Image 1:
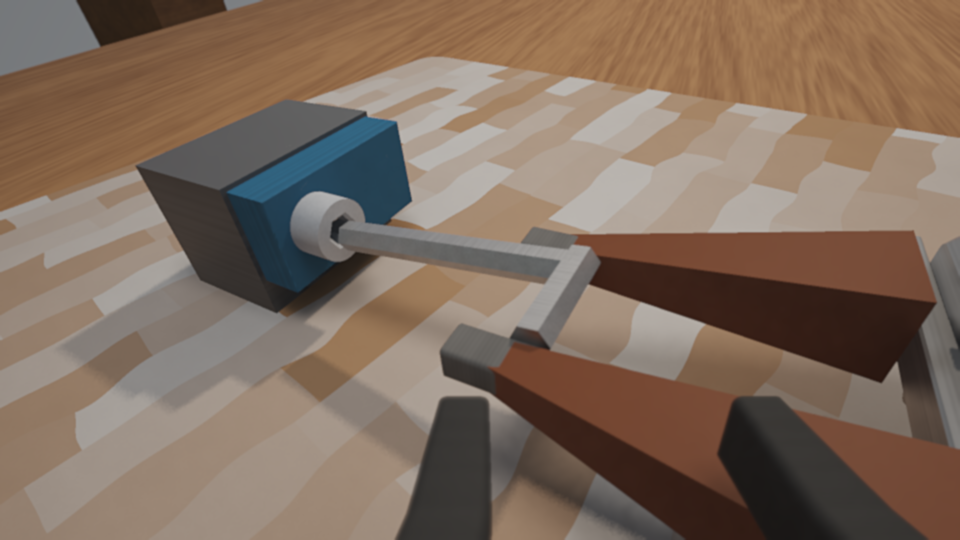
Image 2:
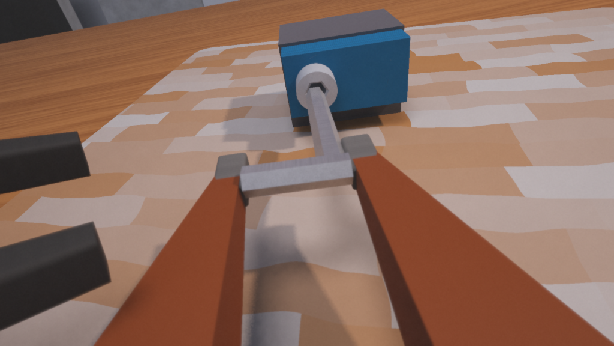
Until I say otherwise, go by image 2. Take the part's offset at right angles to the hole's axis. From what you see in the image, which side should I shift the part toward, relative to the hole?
The right
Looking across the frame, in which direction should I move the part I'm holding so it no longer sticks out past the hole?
To the right.
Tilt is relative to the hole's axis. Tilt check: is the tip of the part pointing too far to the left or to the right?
left
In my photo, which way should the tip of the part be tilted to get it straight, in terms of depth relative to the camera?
Toward the camera
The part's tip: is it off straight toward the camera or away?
Away, by 7°.
